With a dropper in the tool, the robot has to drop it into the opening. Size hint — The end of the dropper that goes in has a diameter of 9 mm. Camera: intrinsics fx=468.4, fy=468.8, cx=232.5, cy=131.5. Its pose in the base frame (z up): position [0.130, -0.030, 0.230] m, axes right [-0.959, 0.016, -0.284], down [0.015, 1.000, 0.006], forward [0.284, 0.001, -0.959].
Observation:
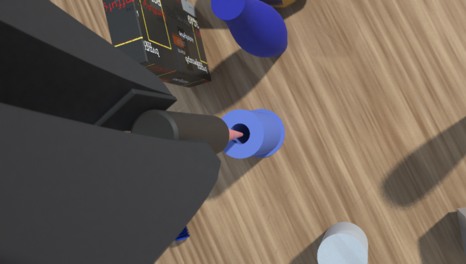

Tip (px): [241, 134]
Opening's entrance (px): [239, 133]
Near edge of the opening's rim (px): [249, 133]
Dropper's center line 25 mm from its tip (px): [225, 134]
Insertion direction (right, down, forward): [0.28, -0.01, 0.96]
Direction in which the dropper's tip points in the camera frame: [0.29, 0.00, 0.96]
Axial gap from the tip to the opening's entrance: 0.2 mm
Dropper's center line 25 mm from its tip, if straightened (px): [226, 135]
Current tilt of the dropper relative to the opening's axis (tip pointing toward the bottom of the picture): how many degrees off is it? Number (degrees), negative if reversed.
0
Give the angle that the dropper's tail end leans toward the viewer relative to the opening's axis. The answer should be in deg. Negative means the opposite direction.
0
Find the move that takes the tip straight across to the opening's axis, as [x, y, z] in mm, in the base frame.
[0.8, -0.3, 0.0]
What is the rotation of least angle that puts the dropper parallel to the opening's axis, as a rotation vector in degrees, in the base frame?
[0, 0, 0]
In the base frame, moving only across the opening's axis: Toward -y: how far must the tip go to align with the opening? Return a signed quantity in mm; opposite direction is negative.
0.3
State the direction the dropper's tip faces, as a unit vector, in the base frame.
[-0.01, 0.01, -1.00]
